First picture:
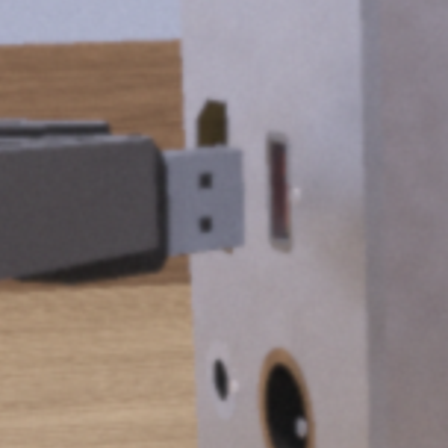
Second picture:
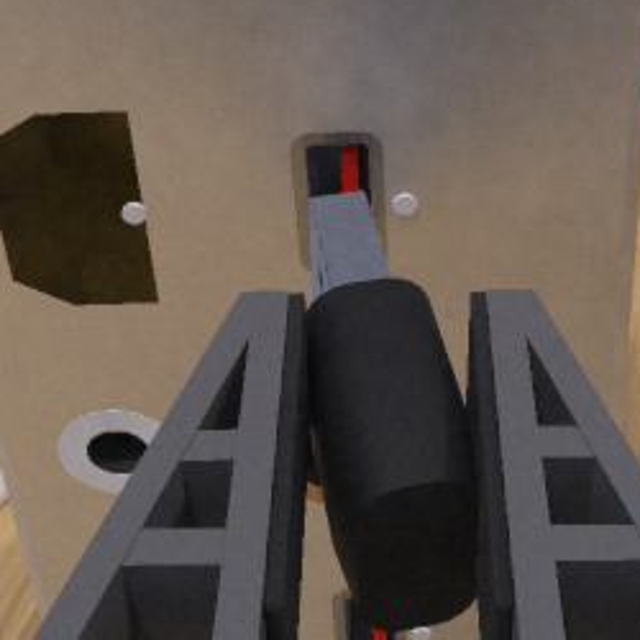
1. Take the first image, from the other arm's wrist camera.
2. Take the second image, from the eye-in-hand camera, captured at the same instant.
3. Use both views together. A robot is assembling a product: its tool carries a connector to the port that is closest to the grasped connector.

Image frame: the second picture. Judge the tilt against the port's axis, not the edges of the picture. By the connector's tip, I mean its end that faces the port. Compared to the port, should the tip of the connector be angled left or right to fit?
Right.
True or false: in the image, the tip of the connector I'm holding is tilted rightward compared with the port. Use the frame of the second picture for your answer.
False
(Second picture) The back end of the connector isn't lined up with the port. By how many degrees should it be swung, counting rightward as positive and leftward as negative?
-11°
